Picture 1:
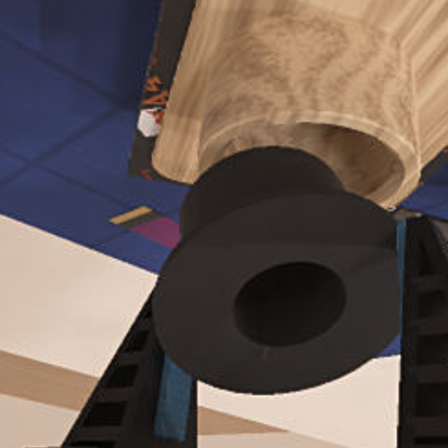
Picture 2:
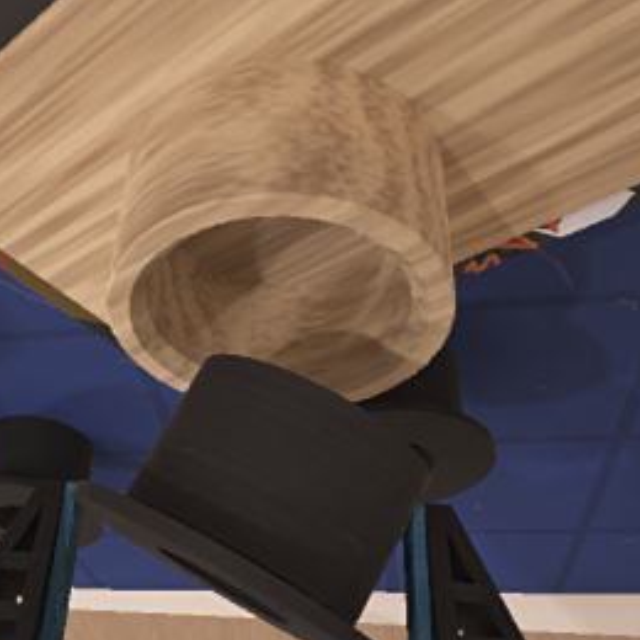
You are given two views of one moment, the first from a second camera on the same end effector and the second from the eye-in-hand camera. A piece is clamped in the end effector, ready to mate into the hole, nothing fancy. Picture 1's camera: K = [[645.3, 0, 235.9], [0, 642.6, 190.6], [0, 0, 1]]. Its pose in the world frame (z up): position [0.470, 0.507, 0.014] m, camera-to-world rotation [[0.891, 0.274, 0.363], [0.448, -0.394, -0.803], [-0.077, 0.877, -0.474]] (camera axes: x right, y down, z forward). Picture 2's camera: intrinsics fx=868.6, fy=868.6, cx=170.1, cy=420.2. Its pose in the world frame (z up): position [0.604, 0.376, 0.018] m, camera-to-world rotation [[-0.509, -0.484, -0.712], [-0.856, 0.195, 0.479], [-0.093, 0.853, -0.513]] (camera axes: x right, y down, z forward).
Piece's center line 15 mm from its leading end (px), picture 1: (280, 273)
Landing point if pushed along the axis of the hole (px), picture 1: (266, 168)
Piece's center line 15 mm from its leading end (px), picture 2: (253, 530)
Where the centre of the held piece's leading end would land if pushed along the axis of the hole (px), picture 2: (312, 353)
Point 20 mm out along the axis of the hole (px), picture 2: (270, 464)
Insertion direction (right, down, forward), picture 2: [0.09, -0.85, 0.51]
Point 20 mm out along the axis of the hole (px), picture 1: (303, 273)
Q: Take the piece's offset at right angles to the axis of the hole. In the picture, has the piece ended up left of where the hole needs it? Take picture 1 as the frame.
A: Yes
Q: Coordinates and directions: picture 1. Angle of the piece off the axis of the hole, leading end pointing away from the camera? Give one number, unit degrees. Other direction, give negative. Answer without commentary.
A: 27
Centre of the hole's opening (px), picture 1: (306, 176)
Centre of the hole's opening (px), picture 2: (276, 322)
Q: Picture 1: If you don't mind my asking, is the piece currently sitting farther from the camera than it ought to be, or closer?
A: closer
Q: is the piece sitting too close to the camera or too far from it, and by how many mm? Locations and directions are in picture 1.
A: too close to the camera, 2 mm
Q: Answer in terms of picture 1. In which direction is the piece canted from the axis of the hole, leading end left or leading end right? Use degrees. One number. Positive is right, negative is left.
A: -13
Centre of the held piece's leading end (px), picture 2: (311, 424)
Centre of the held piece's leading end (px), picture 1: (263, 219)
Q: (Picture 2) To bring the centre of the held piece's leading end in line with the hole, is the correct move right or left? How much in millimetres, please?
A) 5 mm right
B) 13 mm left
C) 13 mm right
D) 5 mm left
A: D
